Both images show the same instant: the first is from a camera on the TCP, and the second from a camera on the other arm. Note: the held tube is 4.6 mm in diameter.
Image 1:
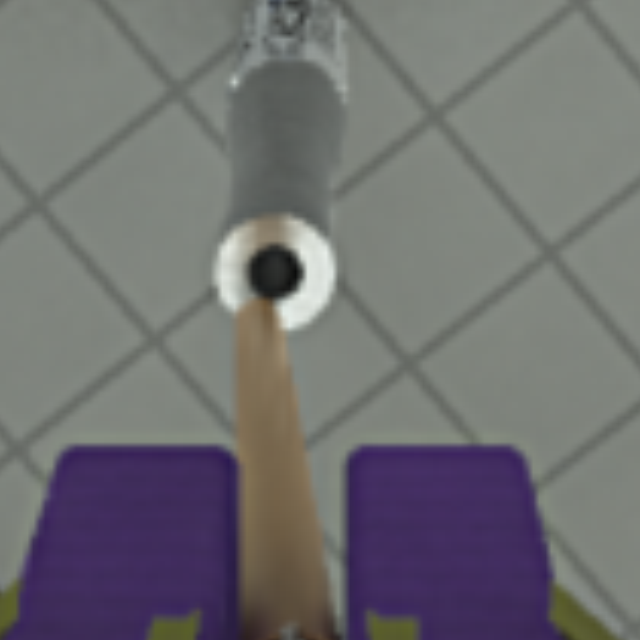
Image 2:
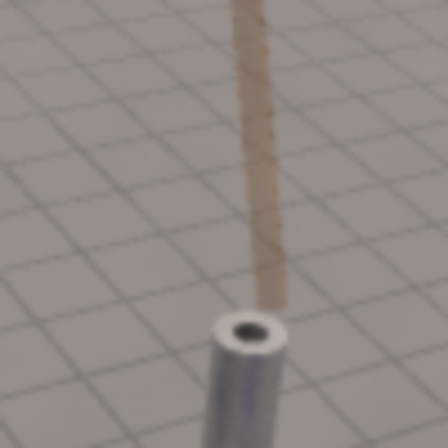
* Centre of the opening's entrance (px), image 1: (275, 272)
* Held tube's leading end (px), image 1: (258, 323)
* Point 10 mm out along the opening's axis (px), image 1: (272, 305)
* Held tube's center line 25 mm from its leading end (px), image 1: (262, 363)
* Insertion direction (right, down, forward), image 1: [0.01, -0.13, 0.99]
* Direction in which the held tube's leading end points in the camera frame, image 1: [-0.03, 0.05, 1.00]
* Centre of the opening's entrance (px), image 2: (250, 332)
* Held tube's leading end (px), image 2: (272, 304)
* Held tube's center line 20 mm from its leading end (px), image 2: (262, 183)
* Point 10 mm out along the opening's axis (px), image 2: (257, 277)
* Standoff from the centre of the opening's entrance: 6.6 mm
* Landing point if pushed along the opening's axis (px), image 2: (267, 341)
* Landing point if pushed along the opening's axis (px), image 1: (260, 301)

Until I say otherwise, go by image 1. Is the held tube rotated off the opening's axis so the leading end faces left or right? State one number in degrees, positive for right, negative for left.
-2

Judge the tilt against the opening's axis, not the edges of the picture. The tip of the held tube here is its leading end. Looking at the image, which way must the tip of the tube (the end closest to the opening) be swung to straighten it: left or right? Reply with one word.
right

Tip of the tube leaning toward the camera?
No

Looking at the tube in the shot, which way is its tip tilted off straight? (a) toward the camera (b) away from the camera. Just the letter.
b

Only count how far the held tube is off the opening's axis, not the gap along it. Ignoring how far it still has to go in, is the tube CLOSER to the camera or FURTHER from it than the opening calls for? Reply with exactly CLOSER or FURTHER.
FURTHER

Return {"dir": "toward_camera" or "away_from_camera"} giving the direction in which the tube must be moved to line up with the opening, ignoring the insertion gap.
{"dir": "toward_camera"}

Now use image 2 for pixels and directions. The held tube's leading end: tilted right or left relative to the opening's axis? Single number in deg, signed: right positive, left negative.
11

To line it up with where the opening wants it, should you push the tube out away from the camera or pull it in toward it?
Push out

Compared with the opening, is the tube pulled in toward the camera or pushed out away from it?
Pulled in
